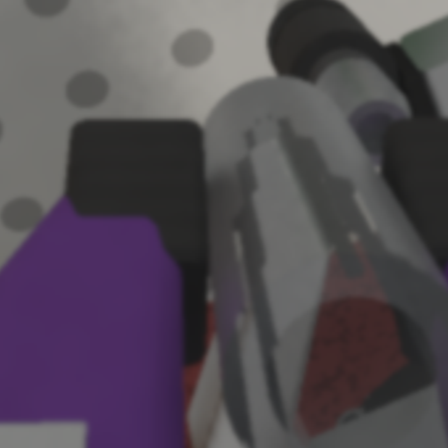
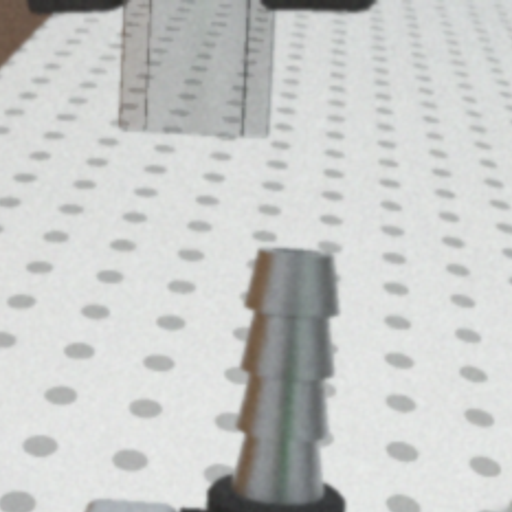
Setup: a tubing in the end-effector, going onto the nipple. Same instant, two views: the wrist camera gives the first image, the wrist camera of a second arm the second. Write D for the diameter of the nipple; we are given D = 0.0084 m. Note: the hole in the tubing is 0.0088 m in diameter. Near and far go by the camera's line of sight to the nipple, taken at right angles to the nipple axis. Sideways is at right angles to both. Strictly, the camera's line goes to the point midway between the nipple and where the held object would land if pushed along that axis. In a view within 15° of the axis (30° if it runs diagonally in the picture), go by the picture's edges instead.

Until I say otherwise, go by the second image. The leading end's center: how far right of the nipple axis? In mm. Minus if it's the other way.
-9.4
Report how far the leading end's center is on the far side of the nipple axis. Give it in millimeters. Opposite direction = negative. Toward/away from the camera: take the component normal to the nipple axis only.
5.1
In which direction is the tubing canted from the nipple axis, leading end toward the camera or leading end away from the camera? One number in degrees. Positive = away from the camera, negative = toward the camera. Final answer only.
0.0
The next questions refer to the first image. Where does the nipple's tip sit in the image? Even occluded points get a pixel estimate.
[377, 133]
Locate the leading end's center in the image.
[274, 150]
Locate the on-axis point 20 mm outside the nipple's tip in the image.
[421, 197]
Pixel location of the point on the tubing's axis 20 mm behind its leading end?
[300, 226]
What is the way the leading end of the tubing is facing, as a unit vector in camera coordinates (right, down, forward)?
[-0.06, -0.16, 0.99]
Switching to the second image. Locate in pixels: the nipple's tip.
[296, 251]
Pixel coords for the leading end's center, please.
[193, 134]
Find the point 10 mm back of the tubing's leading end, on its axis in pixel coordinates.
[198, 24]
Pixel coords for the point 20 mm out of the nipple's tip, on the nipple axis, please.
[310, 19]
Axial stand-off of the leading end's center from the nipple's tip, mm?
9.5 mm
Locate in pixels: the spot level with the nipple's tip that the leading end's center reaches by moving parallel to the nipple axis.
[188, 239]
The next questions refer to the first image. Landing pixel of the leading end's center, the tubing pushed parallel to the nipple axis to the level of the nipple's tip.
[265, 124]
